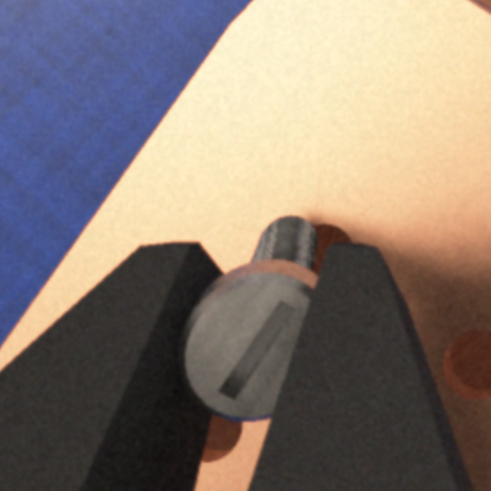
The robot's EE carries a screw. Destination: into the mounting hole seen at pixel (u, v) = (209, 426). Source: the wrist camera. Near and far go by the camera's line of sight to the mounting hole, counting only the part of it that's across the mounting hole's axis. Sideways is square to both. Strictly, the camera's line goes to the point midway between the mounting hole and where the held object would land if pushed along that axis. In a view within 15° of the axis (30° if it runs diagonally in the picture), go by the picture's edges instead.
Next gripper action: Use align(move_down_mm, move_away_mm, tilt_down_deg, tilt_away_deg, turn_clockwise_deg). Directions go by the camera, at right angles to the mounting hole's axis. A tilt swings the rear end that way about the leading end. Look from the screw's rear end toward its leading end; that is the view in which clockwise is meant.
align(12.1, 16.6, -13, 12, 0)
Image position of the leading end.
(288, 242)
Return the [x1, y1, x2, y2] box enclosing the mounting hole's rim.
[175, 390, 242, 462]
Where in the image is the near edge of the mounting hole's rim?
(239, 407)
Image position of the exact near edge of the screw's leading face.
(313, 225)
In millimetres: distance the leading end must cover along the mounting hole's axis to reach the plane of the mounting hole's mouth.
2 mm
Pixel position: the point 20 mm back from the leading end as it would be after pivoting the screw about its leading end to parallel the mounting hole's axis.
(201, 281)
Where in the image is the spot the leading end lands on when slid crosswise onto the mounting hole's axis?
(200, 432)
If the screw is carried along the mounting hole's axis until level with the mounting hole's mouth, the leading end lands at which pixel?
(295, 239)
